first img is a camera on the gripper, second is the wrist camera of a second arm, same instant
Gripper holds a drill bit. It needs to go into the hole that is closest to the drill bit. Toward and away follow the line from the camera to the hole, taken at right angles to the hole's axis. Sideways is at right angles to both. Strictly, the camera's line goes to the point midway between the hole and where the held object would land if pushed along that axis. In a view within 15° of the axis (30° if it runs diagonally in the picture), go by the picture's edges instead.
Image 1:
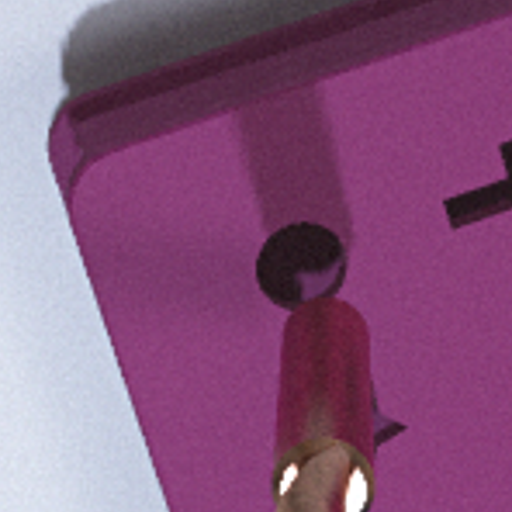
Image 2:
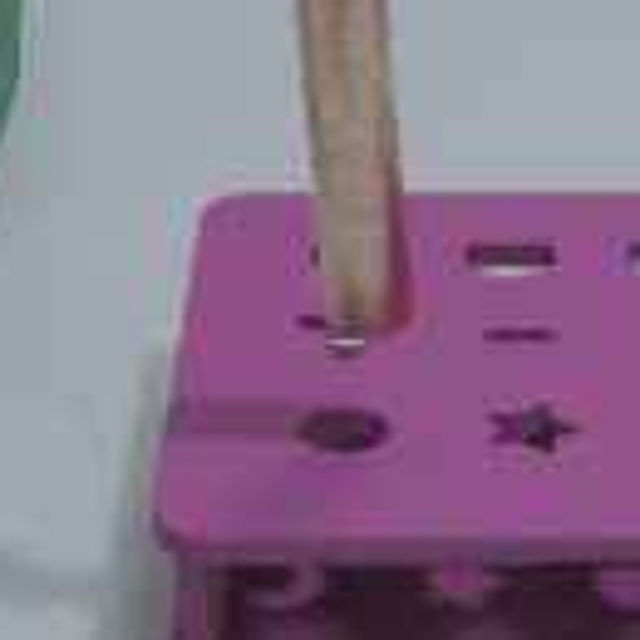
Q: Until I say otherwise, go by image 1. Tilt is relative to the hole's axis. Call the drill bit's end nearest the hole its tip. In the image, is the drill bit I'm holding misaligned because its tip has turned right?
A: Yes

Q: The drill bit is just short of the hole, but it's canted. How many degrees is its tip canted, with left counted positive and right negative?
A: -10°

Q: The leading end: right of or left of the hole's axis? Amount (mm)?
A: left, 1 mm

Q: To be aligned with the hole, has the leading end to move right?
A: yes

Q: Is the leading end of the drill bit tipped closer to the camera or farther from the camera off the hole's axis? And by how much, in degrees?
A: farther, 6°

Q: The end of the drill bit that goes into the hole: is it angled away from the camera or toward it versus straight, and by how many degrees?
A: Away from the camera, 6°

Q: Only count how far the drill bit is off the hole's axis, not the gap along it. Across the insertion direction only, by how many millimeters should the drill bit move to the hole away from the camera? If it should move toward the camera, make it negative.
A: -2 mm

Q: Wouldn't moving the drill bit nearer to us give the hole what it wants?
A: Yes

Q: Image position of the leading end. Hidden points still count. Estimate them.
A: [325, 336]

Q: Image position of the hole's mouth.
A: [301, 266]

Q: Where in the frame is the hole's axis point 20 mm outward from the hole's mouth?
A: [343, 334]

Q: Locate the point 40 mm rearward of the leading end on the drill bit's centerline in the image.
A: [323, 505]

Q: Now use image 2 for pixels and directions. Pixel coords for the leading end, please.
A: [371, 320]

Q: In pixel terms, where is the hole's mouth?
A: [344, 429]

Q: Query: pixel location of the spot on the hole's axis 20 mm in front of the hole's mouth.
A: [340, 241]

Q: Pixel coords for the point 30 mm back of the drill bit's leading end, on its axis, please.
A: [344, 38]

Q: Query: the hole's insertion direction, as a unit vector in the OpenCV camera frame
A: [-0.01, 0.84, 0.54]

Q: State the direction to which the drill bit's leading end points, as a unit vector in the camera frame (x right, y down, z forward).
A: [0.05, 0.72, 0.69]

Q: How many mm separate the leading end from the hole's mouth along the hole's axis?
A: 12 mm

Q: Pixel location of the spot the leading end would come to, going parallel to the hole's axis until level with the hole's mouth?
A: [372, 433]

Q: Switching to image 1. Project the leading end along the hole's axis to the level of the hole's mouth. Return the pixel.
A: [301, 294]
